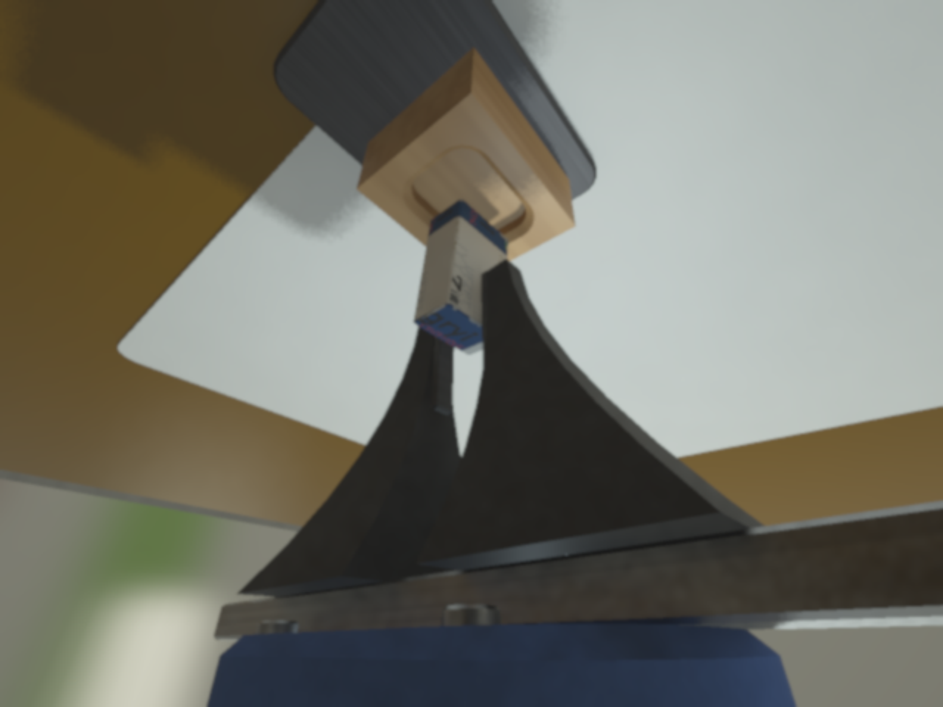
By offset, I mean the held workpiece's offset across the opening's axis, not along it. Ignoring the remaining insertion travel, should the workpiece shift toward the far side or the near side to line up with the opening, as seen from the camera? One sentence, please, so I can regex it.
It should shift toward the near side.
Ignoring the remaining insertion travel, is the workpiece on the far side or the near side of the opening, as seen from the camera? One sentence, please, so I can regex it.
It is on the far side.
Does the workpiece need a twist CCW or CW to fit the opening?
It needs a 3.9° twist CW.
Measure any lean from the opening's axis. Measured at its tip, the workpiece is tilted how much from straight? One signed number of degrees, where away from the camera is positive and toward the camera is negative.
-2.6°
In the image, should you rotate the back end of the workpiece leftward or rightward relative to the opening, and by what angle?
Rightward, 2.7°
